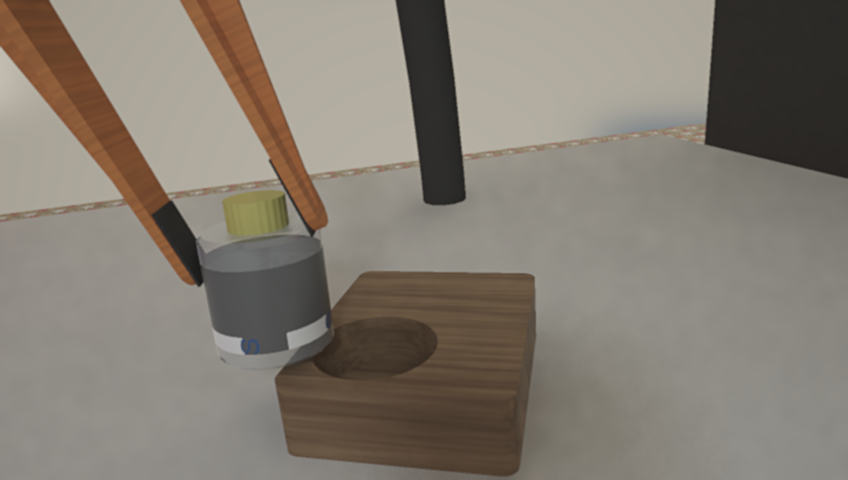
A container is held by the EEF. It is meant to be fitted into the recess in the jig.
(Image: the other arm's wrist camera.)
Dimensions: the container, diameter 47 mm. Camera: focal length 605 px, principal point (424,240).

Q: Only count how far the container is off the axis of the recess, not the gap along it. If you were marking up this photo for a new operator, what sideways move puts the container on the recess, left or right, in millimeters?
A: Right, 38.6 mm
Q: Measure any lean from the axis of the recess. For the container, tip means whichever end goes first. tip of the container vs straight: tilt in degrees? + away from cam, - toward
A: -2.5°
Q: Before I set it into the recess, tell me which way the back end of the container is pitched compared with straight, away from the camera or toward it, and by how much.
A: Away from the camera by 2.5°
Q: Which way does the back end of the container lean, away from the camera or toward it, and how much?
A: Away from the camera, 2.5 degrees.
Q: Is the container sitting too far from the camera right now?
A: Yes
